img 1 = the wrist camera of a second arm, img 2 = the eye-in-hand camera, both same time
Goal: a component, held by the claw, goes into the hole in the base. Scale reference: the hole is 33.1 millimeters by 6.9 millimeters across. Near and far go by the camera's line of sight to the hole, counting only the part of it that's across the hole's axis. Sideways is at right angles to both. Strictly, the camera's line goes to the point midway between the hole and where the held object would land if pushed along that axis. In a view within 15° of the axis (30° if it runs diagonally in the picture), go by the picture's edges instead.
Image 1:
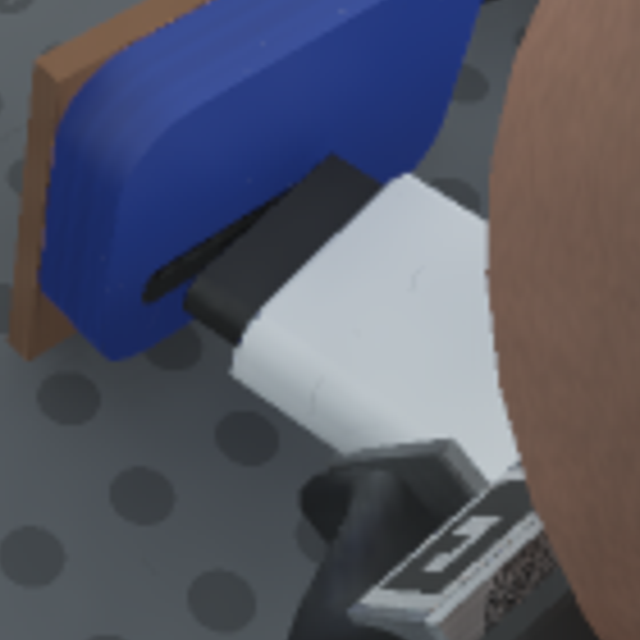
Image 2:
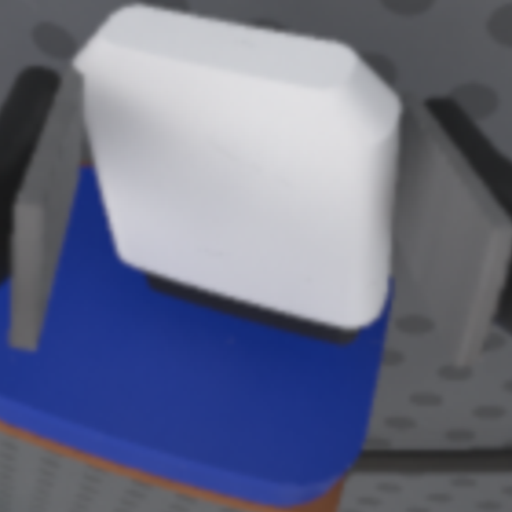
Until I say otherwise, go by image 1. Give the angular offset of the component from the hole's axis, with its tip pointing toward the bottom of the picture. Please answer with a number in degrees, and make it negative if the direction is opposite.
+10

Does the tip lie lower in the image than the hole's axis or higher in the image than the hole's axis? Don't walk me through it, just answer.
Higher

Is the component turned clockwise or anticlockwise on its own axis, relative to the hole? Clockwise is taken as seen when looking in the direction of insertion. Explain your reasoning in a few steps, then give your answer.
Across its tip, its midline runs from (253, 245) to (266, 210)
Matched to the hole, that would run from (255, 243) to (264, 212)
So it's rolled about 9° clockwise
=> Clockwise

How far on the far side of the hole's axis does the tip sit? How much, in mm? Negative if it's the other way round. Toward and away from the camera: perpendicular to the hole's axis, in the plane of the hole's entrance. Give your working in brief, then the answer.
Image 1: tip at (260, 228), hole at (245, 229)
Image 2: tip at (251, 304), hole at (242, 280)
Let g be the gap along the axis, d the offset away from image 1's camera, and s the offset downward in image 1
s ≈ -1.3 mm
In image 1 it looks 1.1 mm out along the axis: 0.92 g + 0.38 d = 1.1
In image 2 it looks 2.2 mm across the axis (right is positive): -0.54 d + 0.84 s = 2.2
Solving: g = 3.7 mm, d = -6.1 mm
=> -6.1

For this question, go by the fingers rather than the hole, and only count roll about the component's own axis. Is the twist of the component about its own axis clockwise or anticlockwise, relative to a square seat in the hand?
Clockwise

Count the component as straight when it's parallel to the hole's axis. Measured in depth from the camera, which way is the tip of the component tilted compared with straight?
Toward the camera

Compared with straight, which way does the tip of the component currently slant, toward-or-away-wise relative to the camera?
Toward the camera

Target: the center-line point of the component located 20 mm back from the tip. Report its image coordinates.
(405, 324)

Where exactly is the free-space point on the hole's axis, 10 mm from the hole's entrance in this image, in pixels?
(303, 284)

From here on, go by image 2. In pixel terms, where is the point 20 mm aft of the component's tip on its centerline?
(242, 220)

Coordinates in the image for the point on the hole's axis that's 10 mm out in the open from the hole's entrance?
(252, 247)

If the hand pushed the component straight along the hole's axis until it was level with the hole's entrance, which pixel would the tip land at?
(247, 315)

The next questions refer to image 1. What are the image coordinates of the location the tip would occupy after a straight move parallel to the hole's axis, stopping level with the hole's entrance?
(238, 208)

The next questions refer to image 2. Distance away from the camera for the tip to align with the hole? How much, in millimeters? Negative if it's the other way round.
+5.8

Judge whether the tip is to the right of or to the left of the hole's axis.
Right

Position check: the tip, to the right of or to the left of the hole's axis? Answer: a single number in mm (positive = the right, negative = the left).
+2.2
